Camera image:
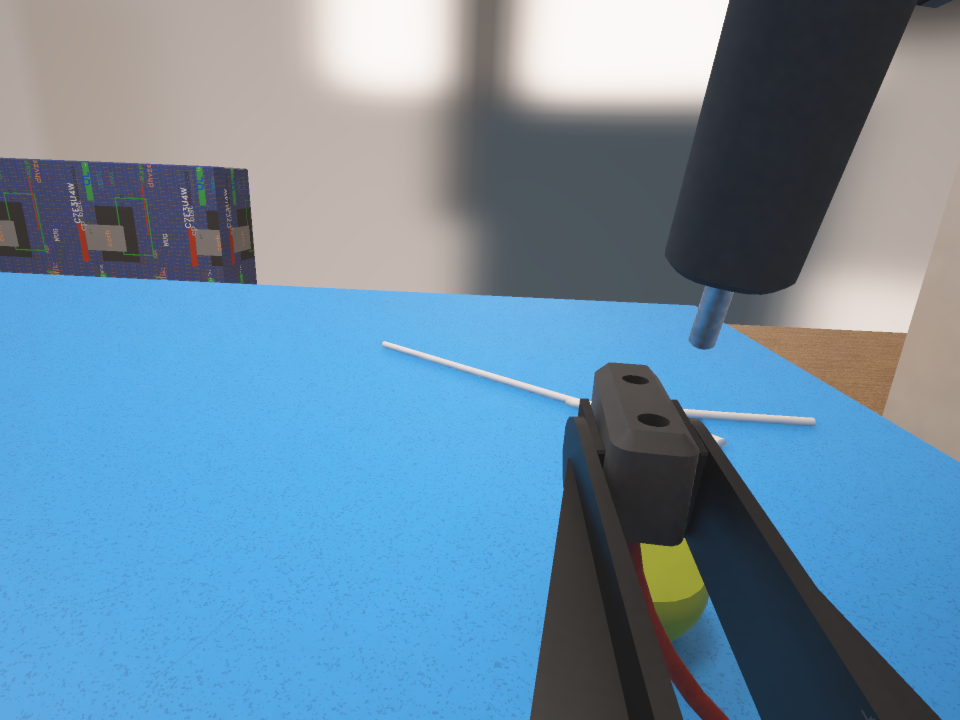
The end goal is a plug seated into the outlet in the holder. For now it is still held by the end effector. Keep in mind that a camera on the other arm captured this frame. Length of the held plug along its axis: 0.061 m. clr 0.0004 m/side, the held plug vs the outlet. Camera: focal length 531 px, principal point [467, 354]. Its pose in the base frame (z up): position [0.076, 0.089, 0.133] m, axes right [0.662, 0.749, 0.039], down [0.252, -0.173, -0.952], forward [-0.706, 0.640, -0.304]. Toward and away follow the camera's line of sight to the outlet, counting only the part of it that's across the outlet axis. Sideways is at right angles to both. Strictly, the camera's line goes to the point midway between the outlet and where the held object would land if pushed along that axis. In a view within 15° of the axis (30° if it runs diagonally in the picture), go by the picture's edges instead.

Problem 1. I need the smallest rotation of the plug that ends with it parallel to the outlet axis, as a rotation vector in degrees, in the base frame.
[-13, -13, 0]

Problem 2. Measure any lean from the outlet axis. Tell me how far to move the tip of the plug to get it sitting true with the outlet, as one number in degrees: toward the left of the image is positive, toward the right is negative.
-6.4°

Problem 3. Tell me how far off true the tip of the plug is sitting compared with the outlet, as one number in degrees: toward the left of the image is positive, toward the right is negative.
6.4°

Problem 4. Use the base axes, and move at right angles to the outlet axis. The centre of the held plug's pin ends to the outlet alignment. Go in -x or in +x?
-x

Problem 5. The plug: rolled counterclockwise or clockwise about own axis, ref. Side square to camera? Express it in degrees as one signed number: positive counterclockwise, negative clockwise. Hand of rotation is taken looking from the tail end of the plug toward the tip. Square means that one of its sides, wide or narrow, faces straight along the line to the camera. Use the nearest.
1.3

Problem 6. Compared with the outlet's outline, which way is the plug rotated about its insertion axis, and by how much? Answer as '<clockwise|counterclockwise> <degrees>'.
clockwise 18.3

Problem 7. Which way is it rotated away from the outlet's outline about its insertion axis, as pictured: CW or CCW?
CW

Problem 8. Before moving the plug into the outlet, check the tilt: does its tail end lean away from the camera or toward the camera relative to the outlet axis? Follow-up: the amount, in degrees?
toward, 17.5°

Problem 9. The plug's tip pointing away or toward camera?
away

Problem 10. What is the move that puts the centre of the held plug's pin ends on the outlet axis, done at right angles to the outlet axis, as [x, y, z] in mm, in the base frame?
[-1.8, -16.4, -0.1]

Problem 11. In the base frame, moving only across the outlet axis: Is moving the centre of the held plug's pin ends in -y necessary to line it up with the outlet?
yes

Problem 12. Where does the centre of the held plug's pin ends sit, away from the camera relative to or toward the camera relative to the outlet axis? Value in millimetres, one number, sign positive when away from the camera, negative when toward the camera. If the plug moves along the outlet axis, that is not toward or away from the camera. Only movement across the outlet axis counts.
14.0

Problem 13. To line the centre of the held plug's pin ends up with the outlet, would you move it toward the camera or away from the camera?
toward
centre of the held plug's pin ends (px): [708, 318]
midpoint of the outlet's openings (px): [643, 397]
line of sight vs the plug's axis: 61.4°

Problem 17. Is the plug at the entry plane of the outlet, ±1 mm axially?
no
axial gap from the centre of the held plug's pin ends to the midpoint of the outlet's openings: 12.5 mm
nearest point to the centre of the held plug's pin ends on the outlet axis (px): [653, 329]
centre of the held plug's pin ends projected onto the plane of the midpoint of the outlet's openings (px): [697, 381]
